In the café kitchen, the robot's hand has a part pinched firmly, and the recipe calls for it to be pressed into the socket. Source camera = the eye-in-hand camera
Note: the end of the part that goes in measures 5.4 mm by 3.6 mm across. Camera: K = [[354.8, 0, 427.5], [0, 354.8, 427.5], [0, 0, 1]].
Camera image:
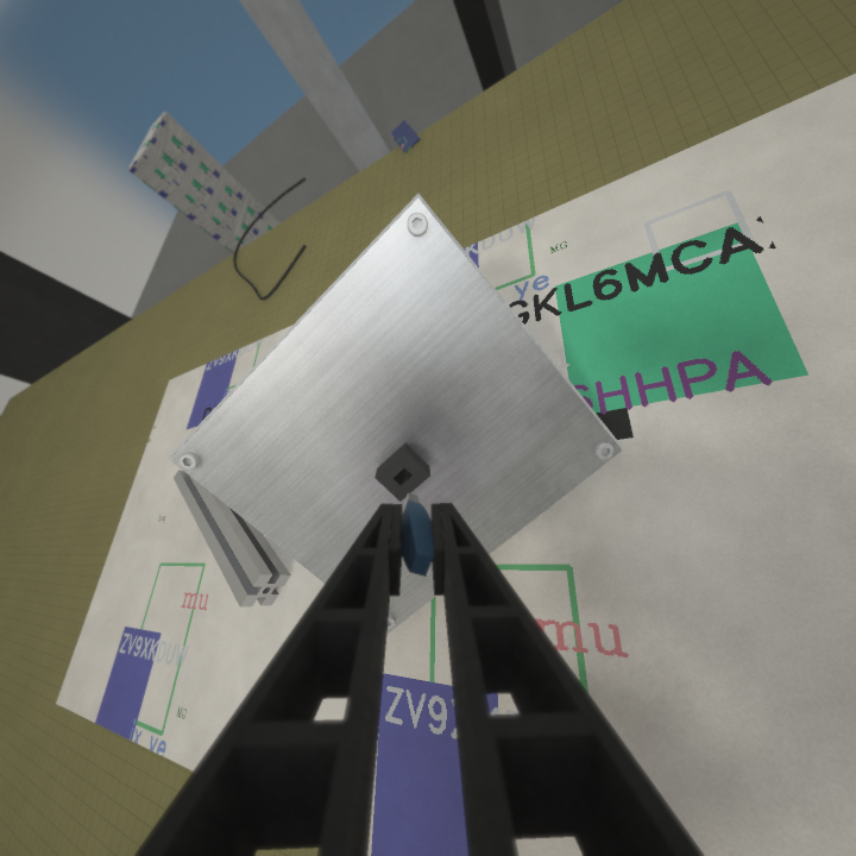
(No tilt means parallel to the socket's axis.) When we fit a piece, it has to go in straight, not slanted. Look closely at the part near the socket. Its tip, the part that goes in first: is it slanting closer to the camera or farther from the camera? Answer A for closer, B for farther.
B

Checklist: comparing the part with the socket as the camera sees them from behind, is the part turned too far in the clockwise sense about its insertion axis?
No

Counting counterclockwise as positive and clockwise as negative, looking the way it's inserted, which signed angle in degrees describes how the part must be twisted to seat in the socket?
-26.8°

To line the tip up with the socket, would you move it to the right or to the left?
left

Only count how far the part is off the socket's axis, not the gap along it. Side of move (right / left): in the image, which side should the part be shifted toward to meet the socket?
Left

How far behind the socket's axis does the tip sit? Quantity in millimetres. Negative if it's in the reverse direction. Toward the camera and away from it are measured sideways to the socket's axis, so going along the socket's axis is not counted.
4.3

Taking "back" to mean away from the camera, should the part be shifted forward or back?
forward

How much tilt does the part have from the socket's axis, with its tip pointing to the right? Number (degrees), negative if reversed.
-4.5

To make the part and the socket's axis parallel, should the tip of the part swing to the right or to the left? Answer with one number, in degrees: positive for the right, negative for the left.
4.5

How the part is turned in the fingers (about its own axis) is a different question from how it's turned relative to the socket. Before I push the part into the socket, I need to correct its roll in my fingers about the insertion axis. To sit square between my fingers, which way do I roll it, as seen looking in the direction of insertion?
Counterclockwise

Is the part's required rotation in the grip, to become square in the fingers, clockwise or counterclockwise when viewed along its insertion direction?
Counterclockwise
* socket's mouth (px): [402, 476]
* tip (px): [410, 501]
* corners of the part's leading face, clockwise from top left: [407, 492], [417, 495], [412, 509], [402, 506]
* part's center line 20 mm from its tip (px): [414, 528]
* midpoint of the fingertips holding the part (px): [416, 523]
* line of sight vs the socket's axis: 24.5 degrees
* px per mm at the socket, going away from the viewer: 2.5
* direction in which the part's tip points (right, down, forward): [-0.12, -0.19, 0.97]
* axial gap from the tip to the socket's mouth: 9.7 mm
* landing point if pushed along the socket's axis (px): [410, 488]
